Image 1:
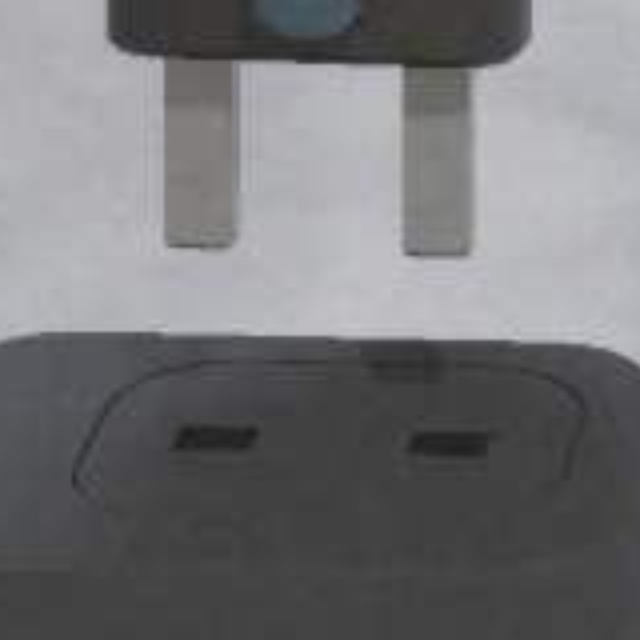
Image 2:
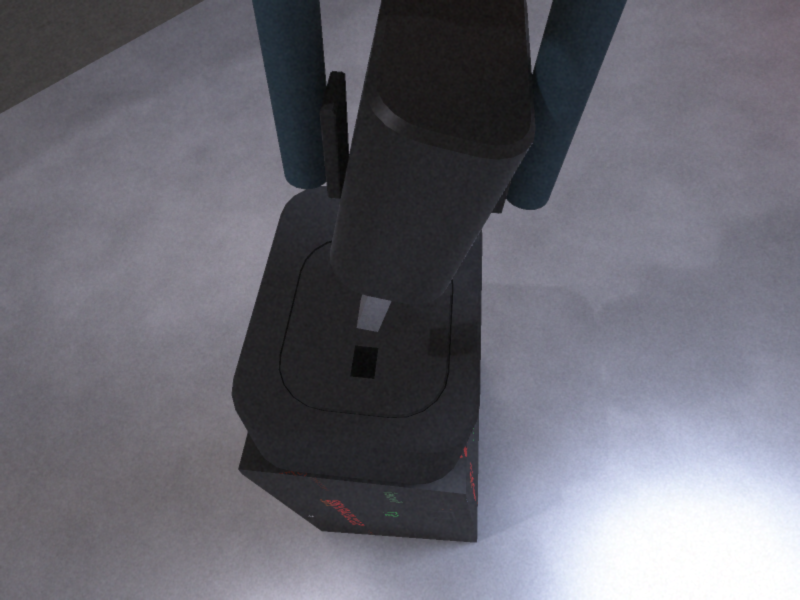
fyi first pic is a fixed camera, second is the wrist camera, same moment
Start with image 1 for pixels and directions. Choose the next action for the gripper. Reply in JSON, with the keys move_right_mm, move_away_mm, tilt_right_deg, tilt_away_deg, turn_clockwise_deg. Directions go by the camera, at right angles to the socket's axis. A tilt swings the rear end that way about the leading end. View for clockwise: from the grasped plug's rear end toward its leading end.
{"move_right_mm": 0.1, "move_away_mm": -1.0, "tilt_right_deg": -3, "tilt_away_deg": -11, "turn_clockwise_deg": 1}
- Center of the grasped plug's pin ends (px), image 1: (320, 250)
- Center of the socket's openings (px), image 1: (332, 441)
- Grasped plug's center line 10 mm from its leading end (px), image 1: (320, 143)
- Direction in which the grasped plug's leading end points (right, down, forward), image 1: [-0.03, 0.98, 0.22]
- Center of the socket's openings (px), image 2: (370, 318)
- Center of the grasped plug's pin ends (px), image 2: (375, 268)
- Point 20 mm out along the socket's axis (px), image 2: (370, 266)
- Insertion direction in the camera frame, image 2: [-0.04, 0.54, 0.84]
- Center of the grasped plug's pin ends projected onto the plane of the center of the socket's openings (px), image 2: (375, 317)
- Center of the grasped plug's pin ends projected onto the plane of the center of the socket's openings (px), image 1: (331, 437)
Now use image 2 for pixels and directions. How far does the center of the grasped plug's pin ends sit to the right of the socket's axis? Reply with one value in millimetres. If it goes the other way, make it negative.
1.0
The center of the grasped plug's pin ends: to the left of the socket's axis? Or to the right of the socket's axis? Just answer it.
Right
